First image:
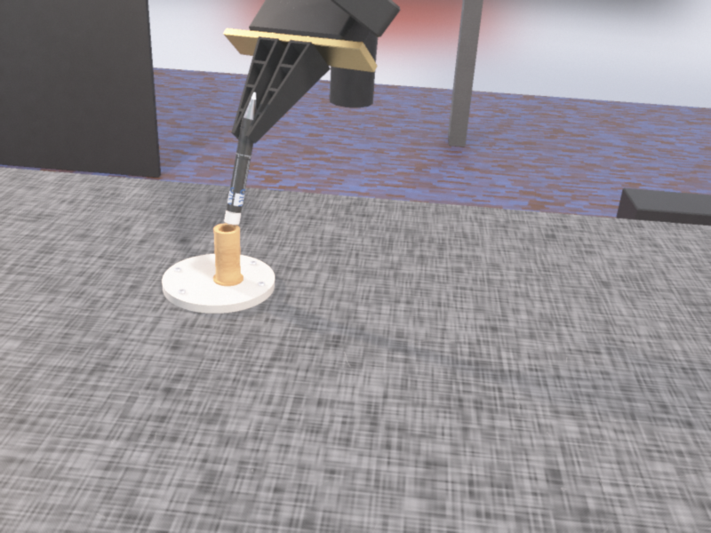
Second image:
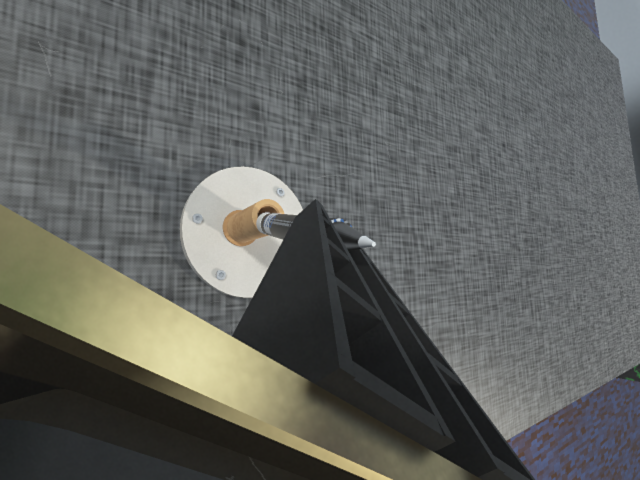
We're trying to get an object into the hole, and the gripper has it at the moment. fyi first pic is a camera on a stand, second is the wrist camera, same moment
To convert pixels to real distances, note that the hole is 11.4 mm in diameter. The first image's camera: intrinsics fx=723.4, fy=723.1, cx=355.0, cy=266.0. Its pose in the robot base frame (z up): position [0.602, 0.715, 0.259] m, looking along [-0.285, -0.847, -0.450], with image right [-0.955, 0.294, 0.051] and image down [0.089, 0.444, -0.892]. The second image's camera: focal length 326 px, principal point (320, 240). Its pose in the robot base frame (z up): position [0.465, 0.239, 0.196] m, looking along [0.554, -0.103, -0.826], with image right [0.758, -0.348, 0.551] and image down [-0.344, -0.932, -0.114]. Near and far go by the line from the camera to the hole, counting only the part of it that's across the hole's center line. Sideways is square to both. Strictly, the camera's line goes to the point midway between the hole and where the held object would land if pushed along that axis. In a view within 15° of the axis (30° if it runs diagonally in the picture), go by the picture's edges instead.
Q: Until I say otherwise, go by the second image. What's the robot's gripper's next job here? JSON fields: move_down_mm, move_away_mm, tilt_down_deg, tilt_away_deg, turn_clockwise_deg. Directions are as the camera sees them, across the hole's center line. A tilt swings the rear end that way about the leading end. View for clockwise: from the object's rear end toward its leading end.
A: {"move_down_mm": -2.6, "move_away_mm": 3.9, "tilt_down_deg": -8, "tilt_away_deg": 13, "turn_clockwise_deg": 0}
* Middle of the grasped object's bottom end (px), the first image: (231, 223)
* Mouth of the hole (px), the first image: (226, 228)
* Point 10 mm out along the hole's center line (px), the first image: (226, 215)
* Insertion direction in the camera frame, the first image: [-0.05, 0.89, 0.45]
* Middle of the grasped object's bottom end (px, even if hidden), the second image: (266, 223)
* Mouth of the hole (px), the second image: (269, 216)
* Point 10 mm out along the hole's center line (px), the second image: (277, 213)
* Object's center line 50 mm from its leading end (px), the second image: (304, 230)
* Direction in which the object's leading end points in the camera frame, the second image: [-0.42, -0.10, 0.90]
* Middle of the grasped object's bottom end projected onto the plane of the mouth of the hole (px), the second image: (264, 224)
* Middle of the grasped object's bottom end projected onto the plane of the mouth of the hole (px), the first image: (231, 226)
